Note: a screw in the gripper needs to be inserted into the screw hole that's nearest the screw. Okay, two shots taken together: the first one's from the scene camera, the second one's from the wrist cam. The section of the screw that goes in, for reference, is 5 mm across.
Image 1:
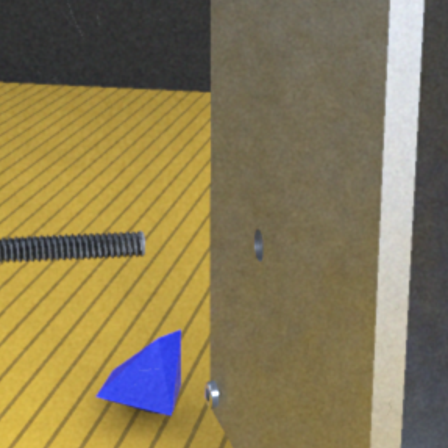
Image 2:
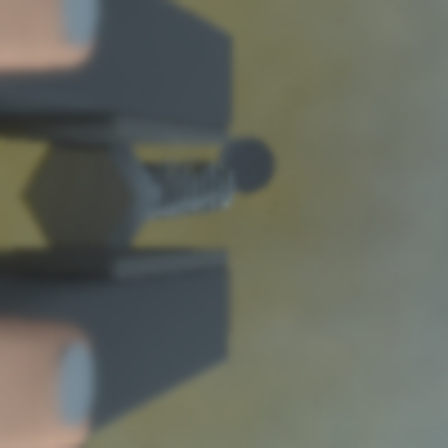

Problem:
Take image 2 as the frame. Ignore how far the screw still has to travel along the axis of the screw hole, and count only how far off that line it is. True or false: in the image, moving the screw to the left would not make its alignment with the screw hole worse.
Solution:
True

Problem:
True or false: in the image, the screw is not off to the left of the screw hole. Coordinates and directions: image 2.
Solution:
True

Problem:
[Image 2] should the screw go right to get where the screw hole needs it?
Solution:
no

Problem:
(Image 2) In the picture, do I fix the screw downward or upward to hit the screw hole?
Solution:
Fix it upward in the picture.

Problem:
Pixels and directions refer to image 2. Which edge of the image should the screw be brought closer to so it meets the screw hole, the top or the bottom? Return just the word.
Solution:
top

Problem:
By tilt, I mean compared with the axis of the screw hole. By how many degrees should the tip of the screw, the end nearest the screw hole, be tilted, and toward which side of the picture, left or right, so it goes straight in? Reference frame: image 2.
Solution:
2.2° to the right

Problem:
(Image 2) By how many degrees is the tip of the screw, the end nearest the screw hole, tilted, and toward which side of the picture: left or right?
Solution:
2.2° to the left

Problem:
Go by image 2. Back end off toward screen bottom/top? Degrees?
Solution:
Toward screen bottom, 1.8°

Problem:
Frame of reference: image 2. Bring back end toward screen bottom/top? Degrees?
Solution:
Toward screen top, 1.8°
